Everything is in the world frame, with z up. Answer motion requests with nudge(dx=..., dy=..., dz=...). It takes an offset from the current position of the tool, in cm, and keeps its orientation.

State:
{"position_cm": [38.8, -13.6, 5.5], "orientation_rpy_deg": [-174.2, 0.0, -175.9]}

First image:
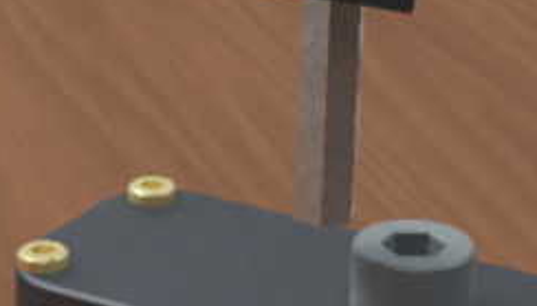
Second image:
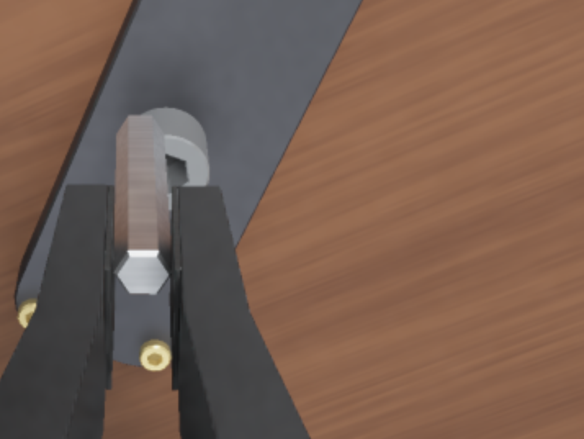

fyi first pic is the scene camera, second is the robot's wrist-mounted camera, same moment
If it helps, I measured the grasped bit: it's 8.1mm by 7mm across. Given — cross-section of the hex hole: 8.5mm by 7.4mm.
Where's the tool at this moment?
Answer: [38.8, -13.6, 5.5]
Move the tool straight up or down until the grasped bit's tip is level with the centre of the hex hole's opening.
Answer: nudge(dx=0.0, dy=0.0, dz=-0.5)
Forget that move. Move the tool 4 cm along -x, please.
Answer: nudge(dx=-4.0, dy=0.0, dz=0.0)
